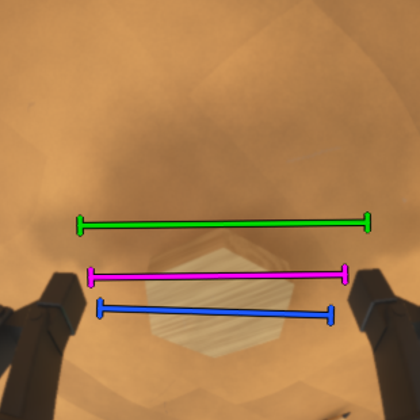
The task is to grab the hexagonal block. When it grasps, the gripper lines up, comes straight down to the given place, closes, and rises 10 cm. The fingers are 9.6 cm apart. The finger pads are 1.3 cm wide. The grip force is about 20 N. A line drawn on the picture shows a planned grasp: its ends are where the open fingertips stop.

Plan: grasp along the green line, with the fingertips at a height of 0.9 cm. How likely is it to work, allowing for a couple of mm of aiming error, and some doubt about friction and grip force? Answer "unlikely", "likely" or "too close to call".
unlikely
